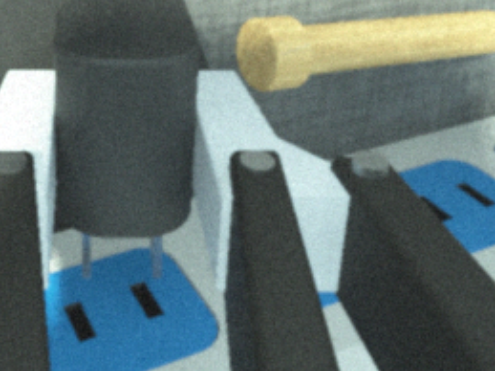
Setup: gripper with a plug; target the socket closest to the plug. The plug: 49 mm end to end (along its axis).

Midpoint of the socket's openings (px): [113, 310]
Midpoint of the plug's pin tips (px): [120, 266]
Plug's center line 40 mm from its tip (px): [124, 71]
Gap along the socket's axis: 2.0 mm
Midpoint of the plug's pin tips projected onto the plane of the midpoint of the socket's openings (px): [120, 275]

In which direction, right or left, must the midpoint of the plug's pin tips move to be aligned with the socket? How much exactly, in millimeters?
Left, 1.1 mm

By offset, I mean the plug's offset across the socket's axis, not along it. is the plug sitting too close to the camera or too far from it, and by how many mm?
too far from the camera, 8.1 mm

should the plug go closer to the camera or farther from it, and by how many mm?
closer to the camera, 8.1 mm

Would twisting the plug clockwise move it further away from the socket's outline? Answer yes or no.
Yes

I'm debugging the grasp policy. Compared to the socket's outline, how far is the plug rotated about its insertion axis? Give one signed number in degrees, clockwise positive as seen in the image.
22°

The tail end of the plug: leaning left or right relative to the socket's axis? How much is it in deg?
Left, 1°
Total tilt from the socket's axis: 1°
